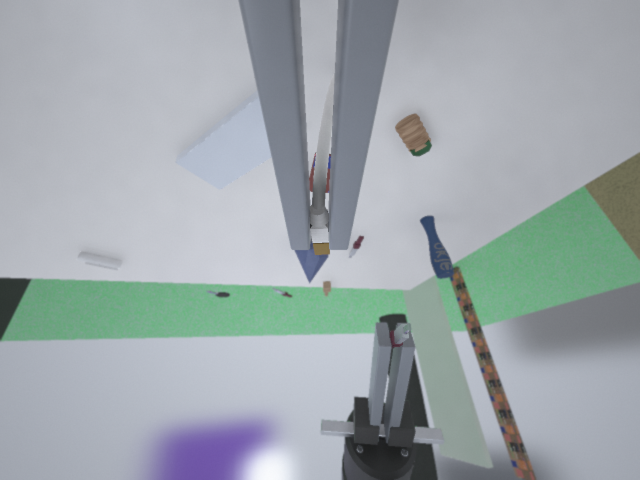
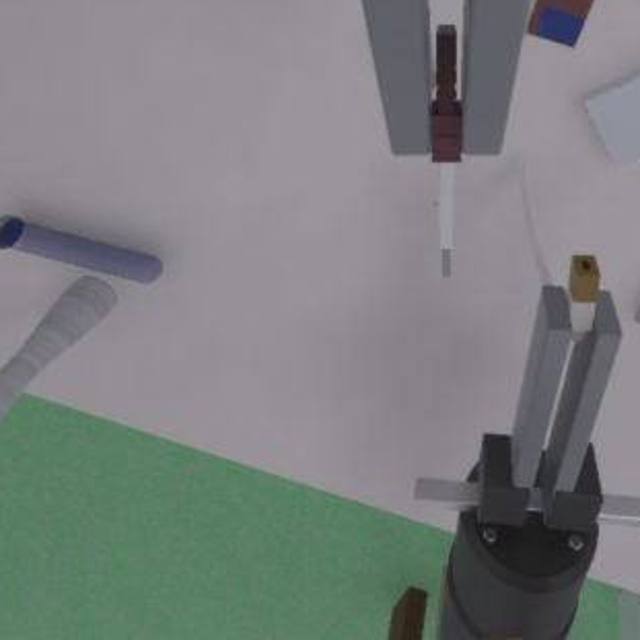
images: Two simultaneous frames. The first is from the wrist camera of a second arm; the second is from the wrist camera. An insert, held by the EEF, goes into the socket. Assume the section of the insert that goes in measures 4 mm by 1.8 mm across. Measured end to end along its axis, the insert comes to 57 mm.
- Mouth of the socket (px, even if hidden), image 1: (322, 245)
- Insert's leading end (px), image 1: (409, 326)
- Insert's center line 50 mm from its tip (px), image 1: (391, 342)
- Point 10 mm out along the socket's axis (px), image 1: (323, 255)
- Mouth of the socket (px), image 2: (586, 265)
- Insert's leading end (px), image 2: (446, 272)
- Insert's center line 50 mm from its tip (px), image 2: (446, 67)
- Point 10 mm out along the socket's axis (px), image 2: (590, 238)
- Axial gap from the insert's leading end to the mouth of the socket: 24.6 mm
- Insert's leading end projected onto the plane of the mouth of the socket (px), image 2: (446, 346)
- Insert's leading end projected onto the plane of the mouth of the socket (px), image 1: (423, 314)
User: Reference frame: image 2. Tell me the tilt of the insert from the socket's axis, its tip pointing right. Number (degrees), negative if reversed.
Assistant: 0
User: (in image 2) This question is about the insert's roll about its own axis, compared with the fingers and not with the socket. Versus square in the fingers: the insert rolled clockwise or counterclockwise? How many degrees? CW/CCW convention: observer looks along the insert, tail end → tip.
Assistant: Hard to tell from this view: somewhere between 24° clockwise and 8° counterclockwise. A closer look or another angle would help.
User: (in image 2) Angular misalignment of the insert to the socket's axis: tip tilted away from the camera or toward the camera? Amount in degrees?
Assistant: 0°
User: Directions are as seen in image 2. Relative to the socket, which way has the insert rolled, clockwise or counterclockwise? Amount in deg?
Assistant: Unclear from this view: somewhere between 14° clockwise and 17° counterclockwise. A closer look or another angle would help.
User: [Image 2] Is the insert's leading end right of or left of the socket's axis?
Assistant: Left
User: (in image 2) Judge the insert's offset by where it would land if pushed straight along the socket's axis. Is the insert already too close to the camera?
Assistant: Yes
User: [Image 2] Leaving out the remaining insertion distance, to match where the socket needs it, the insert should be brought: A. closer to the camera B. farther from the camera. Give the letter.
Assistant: B
